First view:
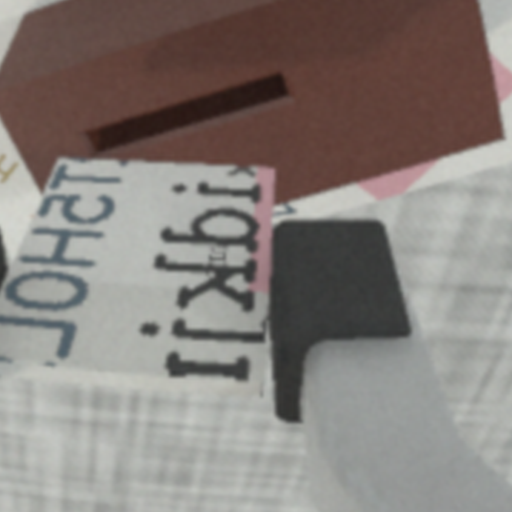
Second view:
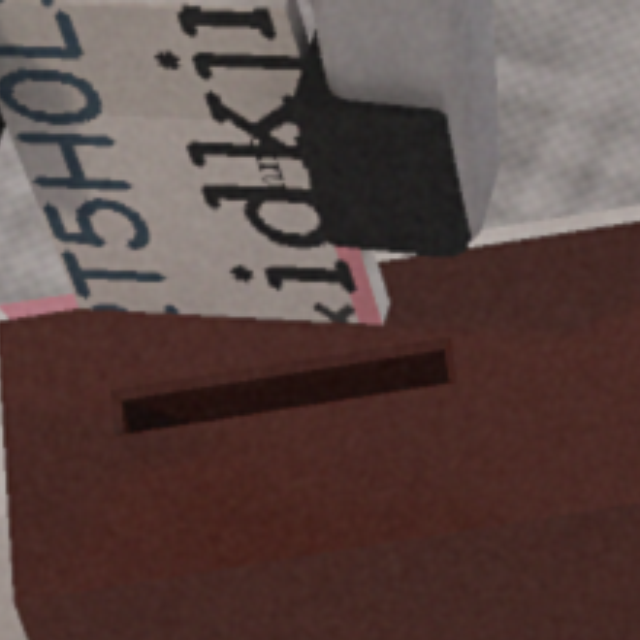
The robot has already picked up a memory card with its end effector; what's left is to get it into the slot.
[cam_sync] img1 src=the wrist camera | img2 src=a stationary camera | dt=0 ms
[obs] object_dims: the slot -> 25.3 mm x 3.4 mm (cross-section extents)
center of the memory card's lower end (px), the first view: (165, 170)
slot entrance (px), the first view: (185, 117)
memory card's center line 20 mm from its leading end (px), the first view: (137, 286)
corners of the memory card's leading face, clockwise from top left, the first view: (59, 157), (274, 167), (273, 183), (61, 172)
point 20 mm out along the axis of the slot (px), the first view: (180, 219)
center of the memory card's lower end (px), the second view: (234, 307)
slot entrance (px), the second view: (283, 386)
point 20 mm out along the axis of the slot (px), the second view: (240, 216)
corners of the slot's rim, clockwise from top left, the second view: (119, 395), (443, 344), (448, 377), (122, 429)
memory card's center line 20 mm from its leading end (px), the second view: (167, 118)
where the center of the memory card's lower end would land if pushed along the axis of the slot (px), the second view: (256, 391)
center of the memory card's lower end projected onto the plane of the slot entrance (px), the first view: (169, 122)
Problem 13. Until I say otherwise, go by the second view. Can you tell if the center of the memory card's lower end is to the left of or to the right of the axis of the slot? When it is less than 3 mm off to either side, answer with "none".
none
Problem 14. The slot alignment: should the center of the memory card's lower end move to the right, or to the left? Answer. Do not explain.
right
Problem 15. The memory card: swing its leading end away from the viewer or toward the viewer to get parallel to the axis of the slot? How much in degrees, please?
4 degrees away
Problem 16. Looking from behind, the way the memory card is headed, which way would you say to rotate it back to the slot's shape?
Counterclockwise.
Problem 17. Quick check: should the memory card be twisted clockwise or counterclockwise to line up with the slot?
counterclockwise
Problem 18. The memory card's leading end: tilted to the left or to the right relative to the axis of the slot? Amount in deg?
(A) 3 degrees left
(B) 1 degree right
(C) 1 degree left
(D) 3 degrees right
D
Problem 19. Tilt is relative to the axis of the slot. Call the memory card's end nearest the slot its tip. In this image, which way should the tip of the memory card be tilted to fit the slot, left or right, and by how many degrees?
Left, 3 degrees
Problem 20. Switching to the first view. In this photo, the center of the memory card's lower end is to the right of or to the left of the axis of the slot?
left
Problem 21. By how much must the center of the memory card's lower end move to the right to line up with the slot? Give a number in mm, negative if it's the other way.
2
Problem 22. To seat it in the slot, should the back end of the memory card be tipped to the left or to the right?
right
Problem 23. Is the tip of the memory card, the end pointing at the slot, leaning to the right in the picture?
Yes
